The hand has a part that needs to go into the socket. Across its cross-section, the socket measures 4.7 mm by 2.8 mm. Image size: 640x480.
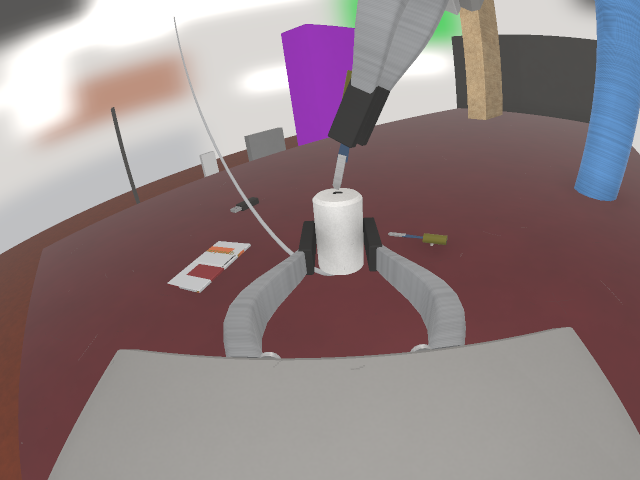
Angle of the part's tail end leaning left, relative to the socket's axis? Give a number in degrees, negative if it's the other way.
-14.0

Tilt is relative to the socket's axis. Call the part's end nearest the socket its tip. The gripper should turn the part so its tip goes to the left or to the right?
So the tip goes to the right.

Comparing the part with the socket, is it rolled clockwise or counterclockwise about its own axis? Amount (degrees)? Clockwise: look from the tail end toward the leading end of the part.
Hard to tell from this view: probably between 68.0 degrees clockwise and 14.0 degrees clockwise. A closer look or another angle would help.

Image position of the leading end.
[336, 189]

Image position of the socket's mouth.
[337, 192]

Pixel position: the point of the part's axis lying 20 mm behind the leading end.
[344, 149]

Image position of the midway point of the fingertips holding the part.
[347, 140]

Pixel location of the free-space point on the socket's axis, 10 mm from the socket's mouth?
[336, 172]

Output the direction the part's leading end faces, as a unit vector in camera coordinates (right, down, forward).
[-0.16, 0.88, 0.44]

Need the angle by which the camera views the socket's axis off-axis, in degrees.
71.6 degrees

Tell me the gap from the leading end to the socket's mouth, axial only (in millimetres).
1 mm

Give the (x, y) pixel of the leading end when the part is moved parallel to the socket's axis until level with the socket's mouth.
[336, 191]

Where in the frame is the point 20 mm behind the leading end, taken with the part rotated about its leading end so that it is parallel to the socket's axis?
[334, 148]
